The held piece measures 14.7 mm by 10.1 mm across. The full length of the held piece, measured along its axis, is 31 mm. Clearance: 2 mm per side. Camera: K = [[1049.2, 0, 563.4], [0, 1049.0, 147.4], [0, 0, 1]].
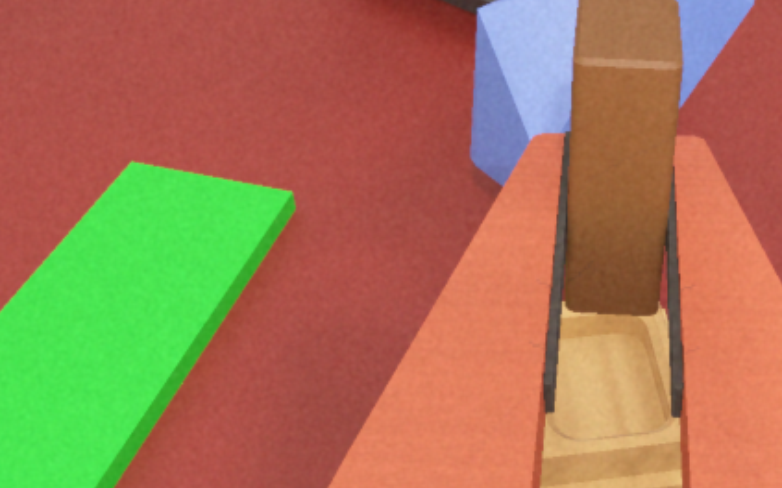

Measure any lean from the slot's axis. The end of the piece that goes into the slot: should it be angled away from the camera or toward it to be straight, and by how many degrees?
Away from the camera, 5°
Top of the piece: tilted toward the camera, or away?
Away
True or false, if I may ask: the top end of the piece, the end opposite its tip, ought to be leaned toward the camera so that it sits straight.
True
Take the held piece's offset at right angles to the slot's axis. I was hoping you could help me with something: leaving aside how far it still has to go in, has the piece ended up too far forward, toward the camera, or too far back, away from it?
forward
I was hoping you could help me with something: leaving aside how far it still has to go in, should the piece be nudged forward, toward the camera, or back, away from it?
back
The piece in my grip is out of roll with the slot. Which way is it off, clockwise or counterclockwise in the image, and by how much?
Clockwise, by 12°.
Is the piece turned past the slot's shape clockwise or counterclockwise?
clockwise
